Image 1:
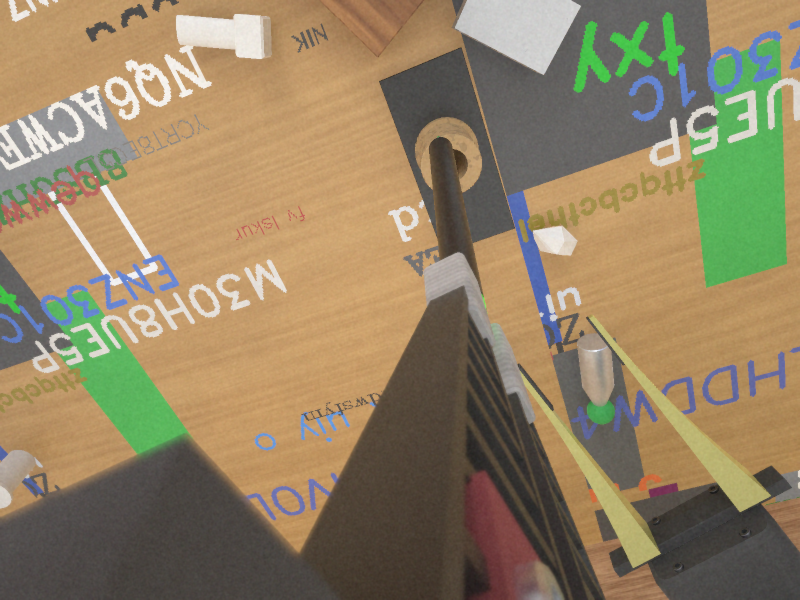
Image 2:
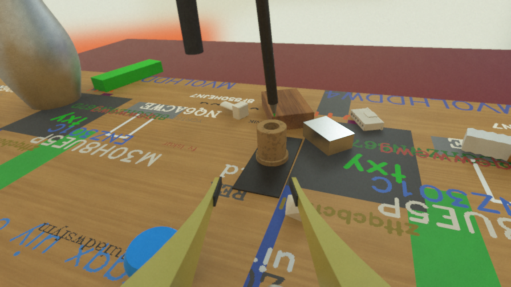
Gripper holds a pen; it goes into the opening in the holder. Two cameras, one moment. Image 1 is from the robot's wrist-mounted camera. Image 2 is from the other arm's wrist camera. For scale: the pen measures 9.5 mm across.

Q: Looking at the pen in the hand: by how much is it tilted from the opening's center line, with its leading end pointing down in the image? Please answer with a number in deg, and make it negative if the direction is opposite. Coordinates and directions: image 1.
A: -7

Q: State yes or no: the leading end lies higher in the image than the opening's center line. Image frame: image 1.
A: Yes
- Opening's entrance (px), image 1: (451, 165)
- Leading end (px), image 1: (438, 137)
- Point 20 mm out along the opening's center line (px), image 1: (455, 177)
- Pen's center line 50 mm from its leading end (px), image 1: (445, 182)
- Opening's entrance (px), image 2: (271, 126)
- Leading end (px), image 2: (274, 116)
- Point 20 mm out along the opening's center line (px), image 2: (271, 105)
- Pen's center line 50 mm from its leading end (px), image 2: (268, 65)
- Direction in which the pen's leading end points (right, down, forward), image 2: [0.13, 0.79, 0.60]
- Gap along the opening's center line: 3 mm
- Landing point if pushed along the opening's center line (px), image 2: (274, 119)
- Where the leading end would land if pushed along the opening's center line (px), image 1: (438, 135)

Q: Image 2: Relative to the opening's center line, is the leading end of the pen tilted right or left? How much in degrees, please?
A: Right, 5 degrees

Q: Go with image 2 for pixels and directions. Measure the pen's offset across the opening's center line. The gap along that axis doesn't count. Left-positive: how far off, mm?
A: -3 mm
